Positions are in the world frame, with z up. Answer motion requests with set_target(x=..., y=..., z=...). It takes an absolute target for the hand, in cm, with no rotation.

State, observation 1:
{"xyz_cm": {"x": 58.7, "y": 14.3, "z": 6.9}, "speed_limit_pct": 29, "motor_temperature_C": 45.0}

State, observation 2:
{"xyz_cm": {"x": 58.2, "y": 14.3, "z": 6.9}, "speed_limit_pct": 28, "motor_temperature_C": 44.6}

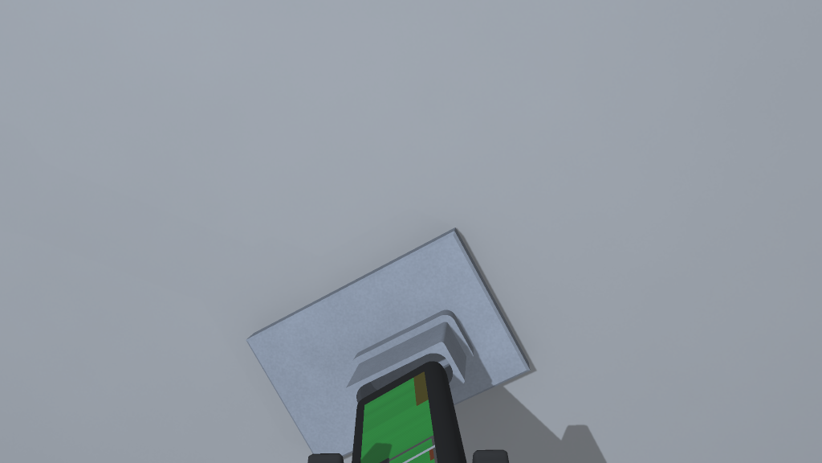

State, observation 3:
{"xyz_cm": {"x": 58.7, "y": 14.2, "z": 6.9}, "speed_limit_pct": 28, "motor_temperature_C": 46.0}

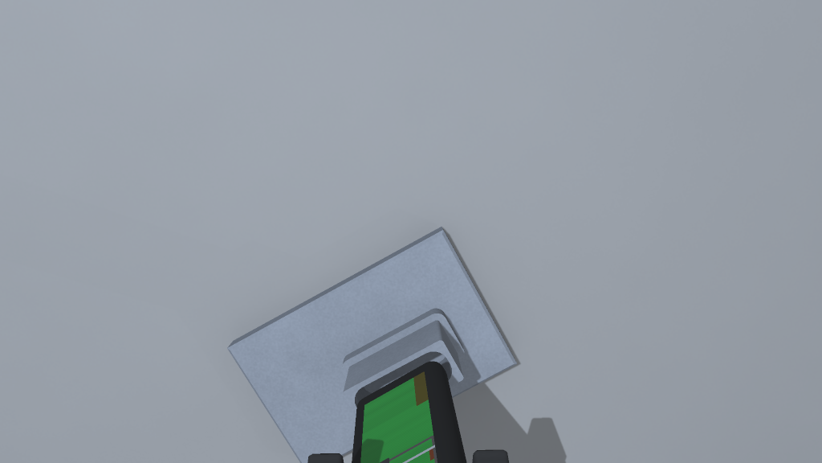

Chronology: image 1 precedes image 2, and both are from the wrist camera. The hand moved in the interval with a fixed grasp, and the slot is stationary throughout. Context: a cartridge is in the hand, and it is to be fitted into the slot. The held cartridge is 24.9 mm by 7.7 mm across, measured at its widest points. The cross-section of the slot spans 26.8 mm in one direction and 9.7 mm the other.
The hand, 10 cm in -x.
set_target(x=48.7, y=14.2, z=6.9)
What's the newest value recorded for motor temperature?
46.0 C
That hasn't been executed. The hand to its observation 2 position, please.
set_target(x=58.2, y=14.3, z=6.9)
